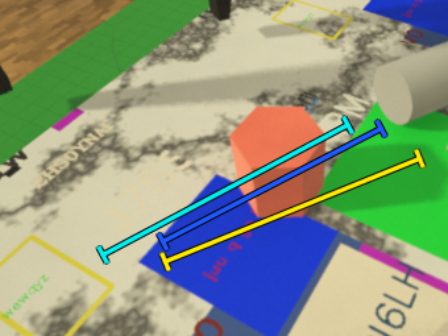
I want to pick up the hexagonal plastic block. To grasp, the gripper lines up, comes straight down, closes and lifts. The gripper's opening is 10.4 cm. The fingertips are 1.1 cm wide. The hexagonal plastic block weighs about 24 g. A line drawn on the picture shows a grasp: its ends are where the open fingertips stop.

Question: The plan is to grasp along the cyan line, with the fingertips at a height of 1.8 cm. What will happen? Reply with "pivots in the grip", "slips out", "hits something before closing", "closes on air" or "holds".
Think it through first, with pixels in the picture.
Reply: Open fingertips: (102, 254) and (347, 124)
Way in: clear.
The fingers overlap it by 1.3 cm from their tips.
Width at the pads: 3.1 cm
Once gripped, the pads press on it head-on.
Weight: about 24 g
Center of mass: (279, 162), 0.1 cm horizontally from the middle of where it's gripped
The pads can hold that.
Answer: holds
